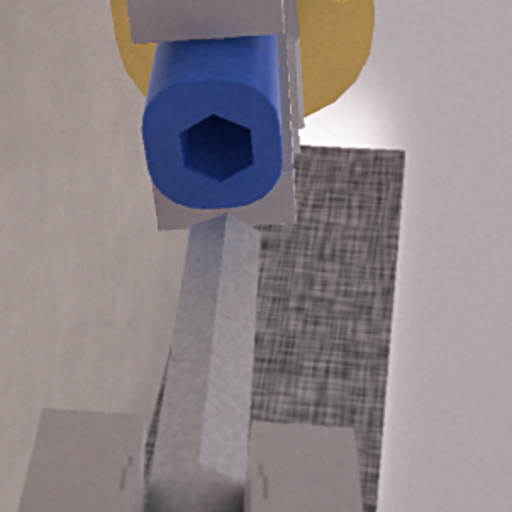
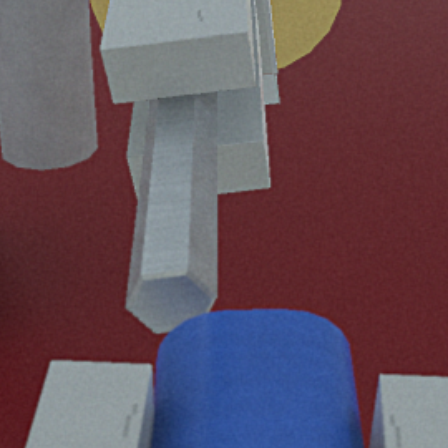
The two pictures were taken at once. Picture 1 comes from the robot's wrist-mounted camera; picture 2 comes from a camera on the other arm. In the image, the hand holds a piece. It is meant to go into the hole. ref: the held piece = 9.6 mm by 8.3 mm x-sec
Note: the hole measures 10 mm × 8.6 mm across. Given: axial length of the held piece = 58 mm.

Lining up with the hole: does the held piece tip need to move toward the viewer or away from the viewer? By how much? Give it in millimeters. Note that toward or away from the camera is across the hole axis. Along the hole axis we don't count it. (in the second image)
Away, 0.4 mm
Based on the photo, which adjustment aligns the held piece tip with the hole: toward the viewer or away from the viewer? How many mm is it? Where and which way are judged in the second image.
Away, 0.4 mm
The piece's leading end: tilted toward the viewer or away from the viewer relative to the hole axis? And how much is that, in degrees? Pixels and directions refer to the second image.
Toward, 2°
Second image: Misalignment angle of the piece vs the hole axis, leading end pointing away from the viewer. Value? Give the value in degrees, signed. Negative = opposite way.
-2
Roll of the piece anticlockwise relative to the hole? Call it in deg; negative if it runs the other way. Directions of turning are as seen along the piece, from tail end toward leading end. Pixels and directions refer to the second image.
-9
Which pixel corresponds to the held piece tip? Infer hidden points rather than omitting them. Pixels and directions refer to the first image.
(224, 242)
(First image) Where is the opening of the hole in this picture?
(216, 148)
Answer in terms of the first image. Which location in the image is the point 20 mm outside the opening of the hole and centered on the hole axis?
(209, 254)
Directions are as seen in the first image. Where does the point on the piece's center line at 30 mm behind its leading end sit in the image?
(202, 448)
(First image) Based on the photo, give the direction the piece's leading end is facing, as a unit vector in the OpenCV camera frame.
[0.06, -0.53, 0.85]
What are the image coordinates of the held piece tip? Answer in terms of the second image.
(171, 304)
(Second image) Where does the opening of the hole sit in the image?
(252, 366)
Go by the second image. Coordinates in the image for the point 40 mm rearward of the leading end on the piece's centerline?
(183, 105)
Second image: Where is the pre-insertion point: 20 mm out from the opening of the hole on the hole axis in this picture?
(247, 231)
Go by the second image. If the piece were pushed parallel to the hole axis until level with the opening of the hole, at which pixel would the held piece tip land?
(167, 364)
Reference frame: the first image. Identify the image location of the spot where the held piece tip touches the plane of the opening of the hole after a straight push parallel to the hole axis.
(226, 202)
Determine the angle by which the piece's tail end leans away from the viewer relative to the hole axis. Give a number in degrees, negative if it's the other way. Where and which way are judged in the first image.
1
